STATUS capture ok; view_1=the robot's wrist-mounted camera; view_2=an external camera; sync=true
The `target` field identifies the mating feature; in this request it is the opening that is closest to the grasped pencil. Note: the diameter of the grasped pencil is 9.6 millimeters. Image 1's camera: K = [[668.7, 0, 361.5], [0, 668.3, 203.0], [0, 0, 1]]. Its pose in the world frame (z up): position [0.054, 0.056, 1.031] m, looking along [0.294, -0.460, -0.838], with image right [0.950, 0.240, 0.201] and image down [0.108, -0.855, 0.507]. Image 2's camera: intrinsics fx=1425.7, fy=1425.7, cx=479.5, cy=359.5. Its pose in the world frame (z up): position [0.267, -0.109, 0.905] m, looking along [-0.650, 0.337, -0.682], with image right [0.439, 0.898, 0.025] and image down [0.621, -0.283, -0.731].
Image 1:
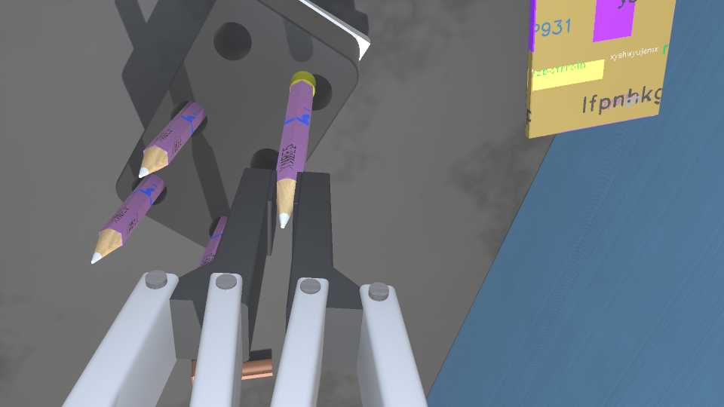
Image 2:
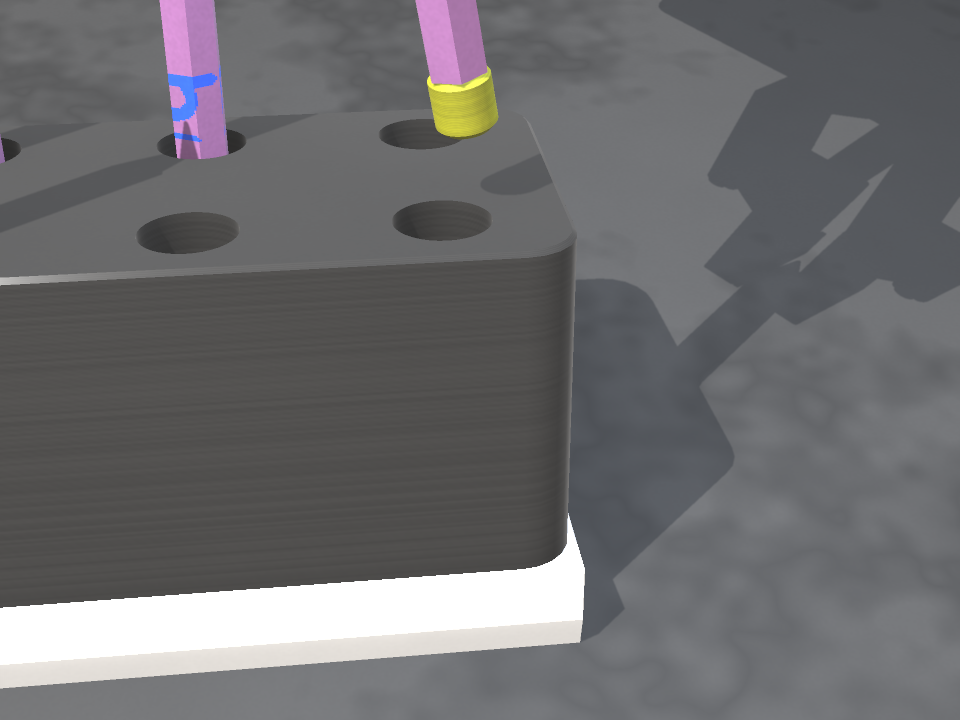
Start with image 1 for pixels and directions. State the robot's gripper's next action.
Swing the grasped pencil's tail end 12 deg toward the top of the picture, pivoting on its leading end. Move the grasped pencil 3 mm to the right and 8 mm toward the bottom of the picture. Then slide it straight in.
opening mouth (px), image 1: (313, 92)
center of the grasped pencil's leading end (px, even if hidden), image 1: (303, 81)
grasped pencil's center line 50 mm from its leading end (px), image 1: (294, 146)
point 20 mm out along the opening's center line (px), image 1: (310, 105)
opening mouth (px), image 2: (442, 219)
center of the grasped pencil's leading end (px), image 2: (467, 126)
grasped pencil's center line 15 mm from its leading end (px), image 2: (451, 35)
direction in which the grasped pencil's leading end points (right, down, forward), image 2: [0.15, 0.79, 0.60]
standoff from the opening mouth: 12 mm
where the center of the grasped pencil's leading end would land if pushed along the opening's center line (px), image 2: (468, 201)
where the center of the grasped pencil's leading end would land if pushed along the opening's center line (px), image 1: (305, 74)
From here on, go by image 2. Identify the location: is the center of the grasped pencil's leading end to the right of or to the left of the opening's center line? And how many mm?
right, 4 mm
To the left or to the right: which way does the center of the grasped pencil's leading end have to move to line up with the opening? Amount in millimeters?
left, 4 mm
